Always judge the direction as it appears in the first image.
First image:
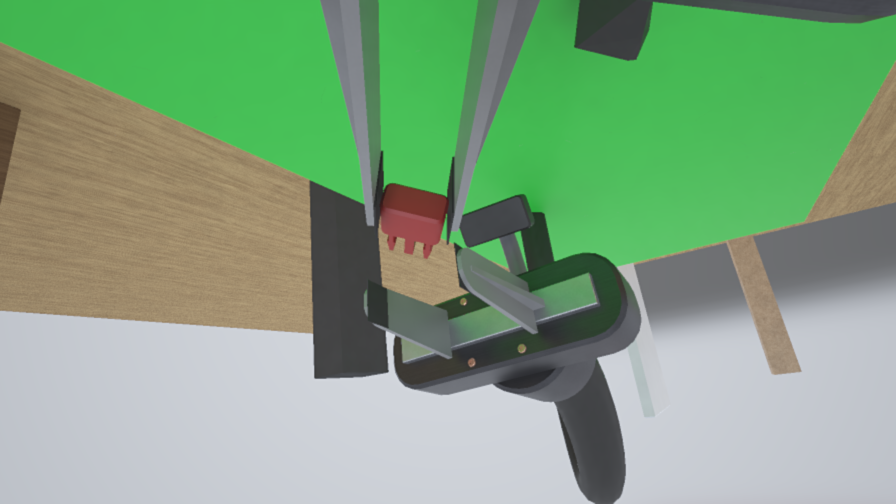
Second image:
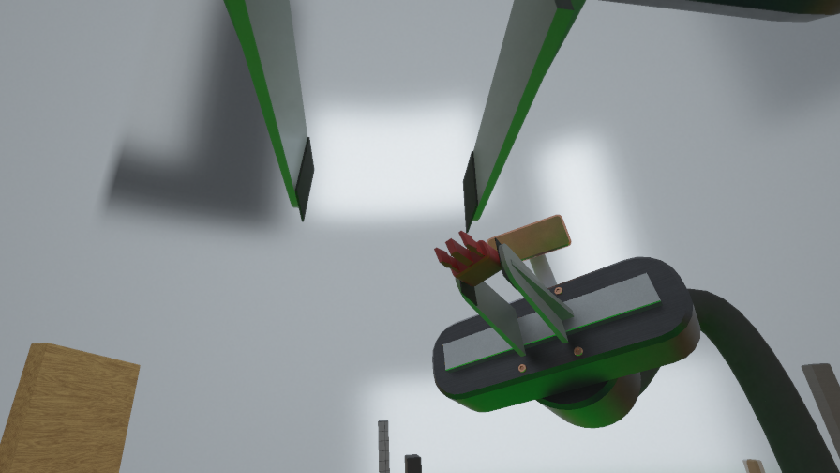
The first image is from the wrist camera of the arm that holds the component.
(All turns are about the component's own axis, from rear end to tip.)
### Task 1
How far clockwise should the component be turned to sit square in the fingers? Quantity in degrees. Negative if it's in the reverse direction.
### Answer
-10
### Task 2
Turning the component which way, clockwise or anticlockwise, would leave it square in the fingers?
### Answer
Anticlockwise
